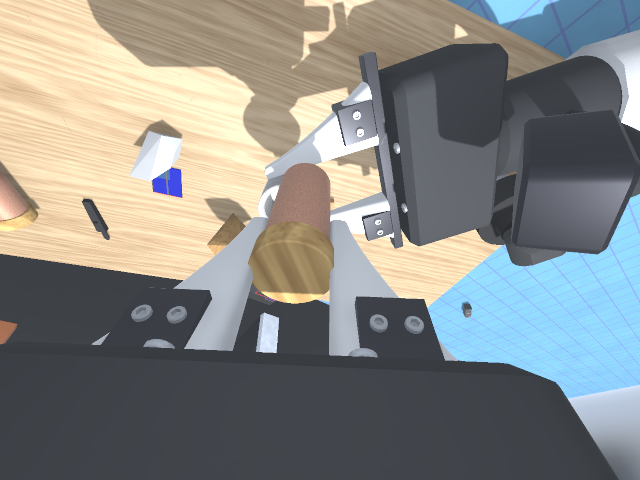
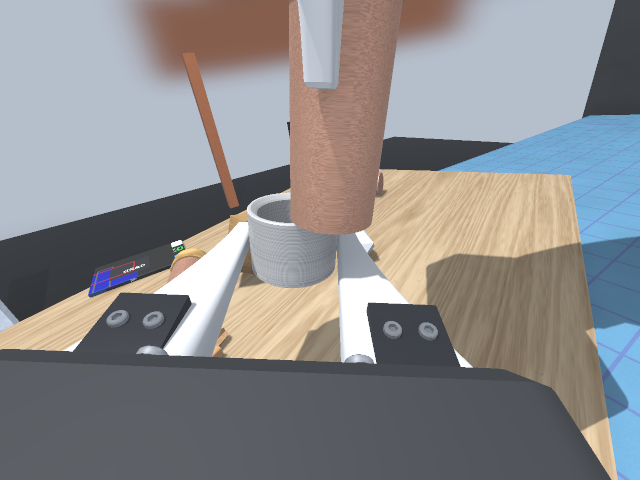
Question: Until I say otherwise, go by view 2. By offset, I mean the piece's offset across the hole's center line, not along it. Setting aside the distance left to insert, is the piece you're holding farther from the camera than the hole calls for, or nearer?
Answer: Nearer

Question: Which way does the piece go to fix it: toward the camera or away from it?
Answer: Away from the camera, 15.3 mm.

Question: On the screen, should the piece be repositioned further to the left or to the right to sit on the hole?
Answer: It should be repositioned further to the left.

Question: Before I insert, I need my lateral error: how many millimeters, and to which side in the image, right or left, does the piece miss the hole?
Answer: 12.3 mm, right

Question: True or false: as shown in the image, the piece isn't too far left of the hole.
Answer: True
